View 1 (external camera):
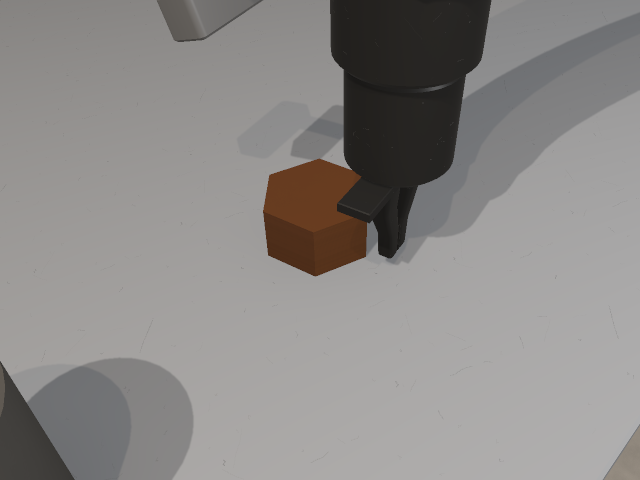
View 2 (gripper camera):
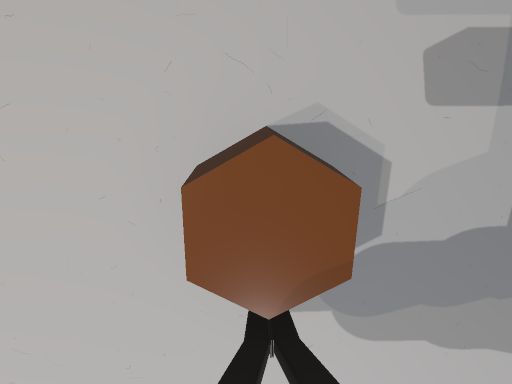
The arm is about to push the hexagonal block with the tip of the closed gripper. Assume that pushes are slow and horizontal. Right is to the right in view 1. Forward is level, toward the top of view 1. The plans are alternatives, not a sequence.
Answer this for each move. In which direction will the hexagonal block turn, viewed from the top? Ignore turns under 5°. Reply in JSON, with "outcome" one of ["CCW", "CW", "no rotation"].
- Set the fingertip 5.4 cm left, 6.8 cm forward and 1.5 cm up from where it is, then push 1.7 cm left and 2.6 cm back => {"outcome": "CCW"}
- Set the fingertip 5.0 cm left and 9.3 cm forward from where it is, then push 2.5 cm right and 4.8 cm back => {"outcome": "CW"}
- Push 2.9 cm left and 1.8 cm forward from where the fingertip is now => {"outcome": "no rotation"}
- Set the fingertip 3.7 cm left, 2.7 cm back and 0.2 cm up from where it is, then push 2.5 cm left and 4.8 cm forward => {"outcome": "CW"}
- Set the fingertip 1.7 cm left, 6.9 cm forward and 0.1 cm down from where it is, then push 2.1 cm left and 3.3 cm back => {"outcome": "no rotation"}
